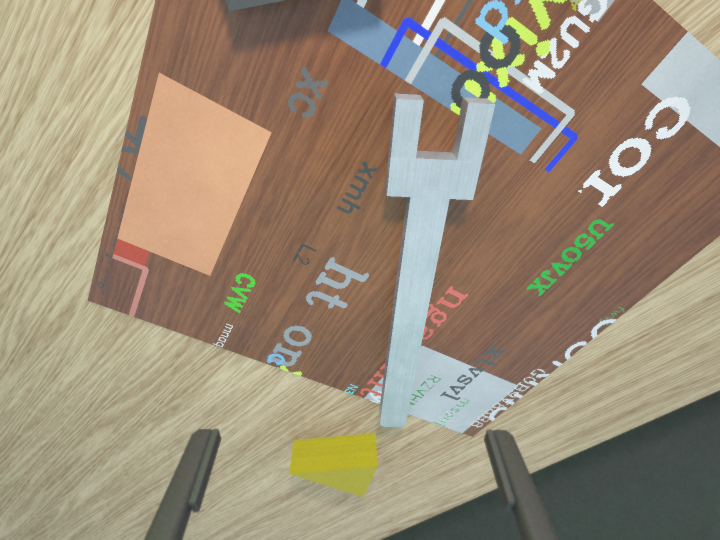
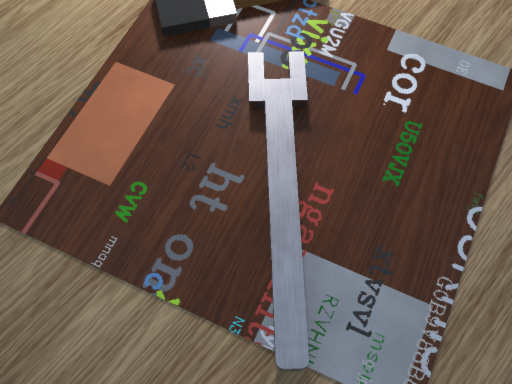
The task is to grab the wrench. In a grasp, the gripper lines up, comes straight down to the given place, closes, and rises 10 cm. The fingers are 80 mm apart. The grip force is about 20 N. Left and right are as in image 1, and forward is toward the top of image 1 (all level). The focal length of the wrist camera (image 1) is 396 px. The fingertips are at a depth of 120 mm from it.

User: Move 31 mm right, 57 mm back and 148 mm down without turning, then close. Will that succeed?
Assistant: Yes
